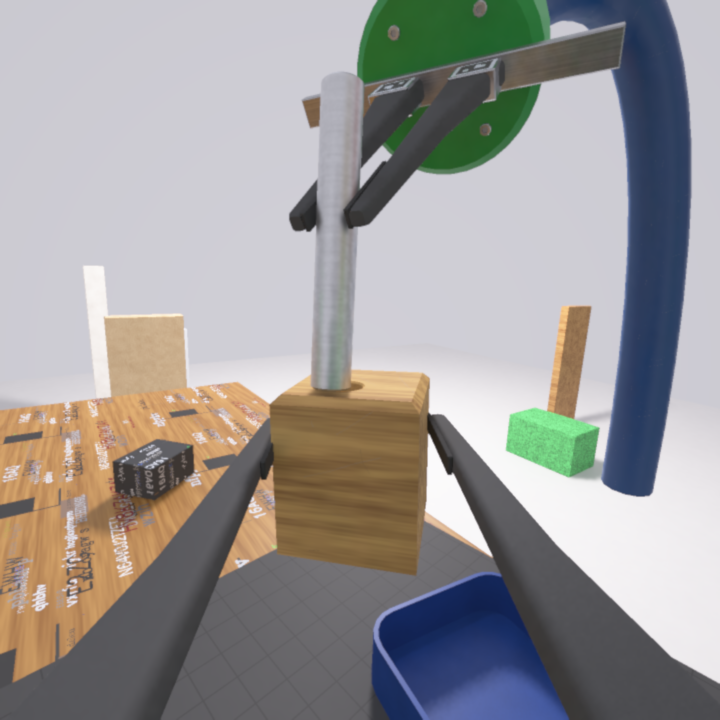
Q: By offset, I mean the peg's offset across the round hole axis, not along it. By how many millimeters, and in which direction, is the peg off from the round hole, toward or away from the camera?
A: 4.6 mm toward the camera
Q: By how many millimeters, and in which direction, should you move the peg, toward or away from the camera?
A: 4.6 mm away from the camera
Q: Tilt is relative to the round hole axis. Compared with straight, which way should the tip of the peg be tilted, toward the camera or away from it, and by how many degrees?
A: Away from the camera, 5°
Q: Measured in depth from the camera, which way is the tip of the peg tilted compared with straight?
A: Toward the camera
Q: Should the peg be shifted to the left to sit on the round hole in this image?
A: No
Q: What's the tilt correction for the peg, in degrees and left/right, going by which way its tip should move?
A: 3° right
